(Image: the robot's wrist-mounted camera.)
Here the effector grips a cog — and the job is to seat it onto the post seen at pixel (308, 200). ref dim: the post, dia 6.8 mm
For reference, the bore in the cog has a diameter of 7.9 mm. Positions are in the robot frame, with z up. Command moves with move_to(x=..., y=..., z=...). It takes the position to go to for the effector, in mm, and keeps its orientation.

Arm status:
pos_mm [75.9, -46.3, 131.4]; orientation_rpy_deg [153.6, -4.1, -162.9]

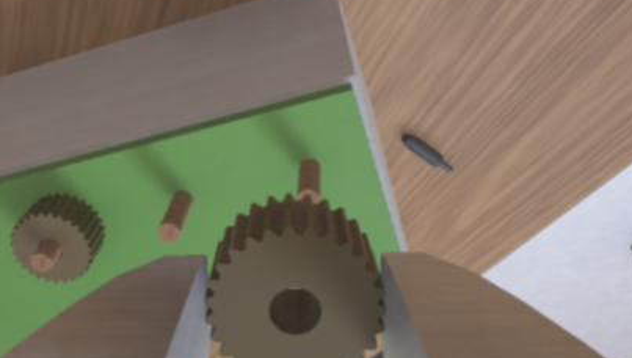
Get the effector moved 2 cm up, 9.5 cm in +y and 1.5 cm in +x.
move_to(x=90.9, y=48.7, z=151.4)

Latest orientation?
[153.6, -4.1, -162.9]
